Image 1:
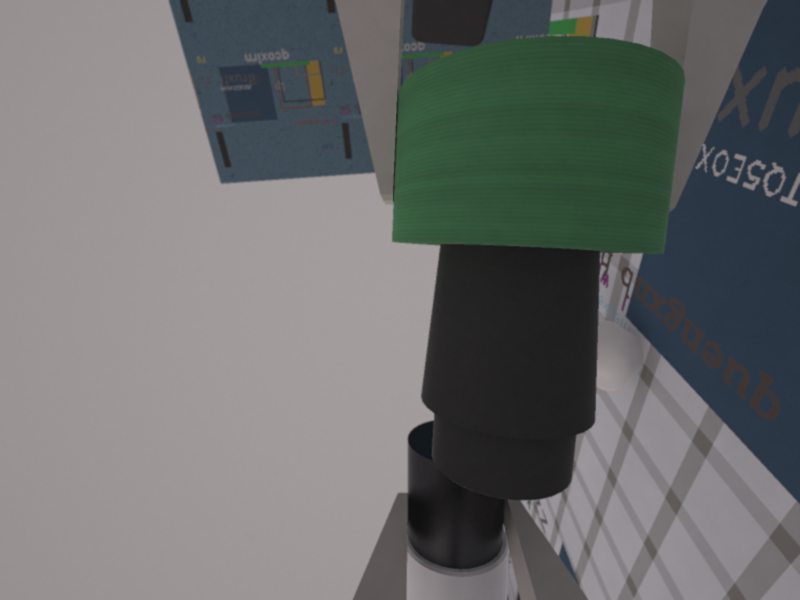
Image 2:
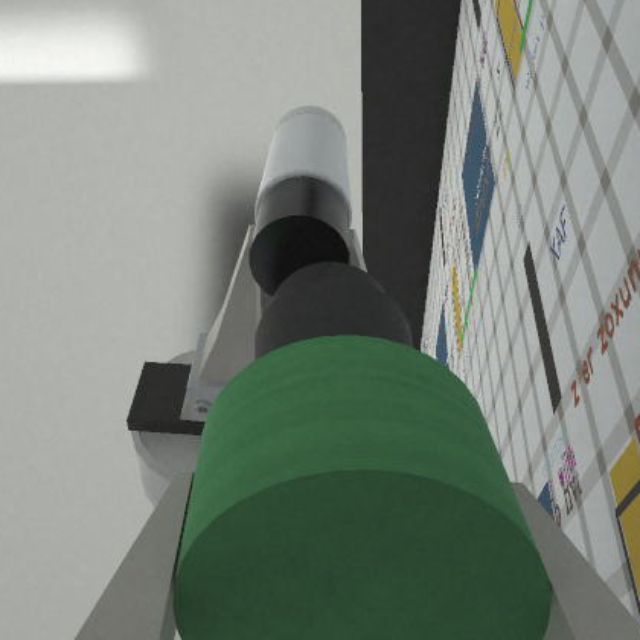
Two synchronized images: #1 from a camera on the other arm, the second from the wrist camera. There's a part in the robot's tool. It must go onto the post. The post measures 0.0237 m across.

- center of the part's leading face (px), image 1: (499, 460)
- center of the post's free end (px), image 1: (456, 439)
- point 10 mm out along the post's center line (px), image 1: (456, 399)
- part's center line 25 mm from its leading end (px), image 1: (508, 344)
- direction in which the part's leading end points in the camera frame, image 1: [-0.05, 0.99, 0.12]
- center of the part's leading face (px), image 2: (329, 314)
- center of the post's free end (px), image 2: (299, 261)
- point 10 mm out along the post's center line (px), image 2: (297, 283)
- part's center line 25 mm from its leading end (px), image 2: (336, 382)
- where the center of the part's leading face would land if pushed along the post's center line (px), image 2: (329, 310)
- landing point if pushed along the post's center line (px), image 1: (498, 468)
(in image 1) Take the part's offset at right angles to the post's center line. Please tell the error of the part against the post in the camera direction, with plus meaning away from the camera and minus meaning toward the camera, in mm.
-11.6 mm
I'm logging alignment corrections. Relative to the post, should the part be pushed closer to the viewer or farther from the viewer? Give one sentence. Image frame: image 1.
It should be pushed farther from the viewer.
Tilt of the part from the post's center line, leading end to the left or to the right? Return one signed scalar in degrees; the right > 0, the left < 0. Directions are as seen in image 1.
-3
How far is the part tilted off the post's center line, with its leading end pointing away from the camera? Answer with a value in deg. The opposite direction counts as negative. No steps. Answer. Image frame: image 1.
-1
